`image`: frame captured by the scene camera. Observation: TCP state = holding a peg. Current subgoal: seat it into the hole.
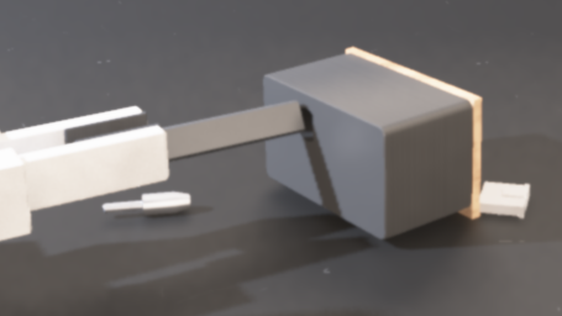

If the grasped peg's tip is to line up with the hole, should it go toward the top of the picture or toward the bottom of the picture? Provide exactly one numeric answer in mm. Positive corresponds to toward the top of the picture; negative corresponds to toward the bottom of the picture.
-4.7
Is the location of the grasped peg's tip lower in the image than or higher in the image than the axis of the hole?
higher
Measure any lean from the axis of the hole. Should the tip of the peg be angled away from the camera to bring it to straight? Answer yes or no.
yes
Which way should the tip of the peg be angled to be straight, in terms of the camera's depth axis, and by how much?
Away from the camera, 8°
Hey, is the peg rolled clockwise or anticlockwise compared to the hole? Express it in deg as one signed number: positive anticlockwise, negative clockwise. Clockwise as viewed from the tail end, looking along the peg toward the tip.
28
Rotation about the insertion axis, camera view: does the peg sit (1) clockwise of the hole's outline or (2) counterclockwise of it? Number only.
2
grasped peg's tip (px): (297, 116)
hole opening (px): (306, 124)
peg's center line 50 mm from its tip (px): (195, 138)
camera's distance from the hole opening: 58.9 cm
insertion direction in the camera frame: [0.80, -0.19, 0.57]
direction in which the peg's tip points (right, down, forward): [0.88, -0.16, 0.44]
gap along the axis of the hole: 3.7 mm
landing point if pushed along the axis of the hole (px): (304, 114)
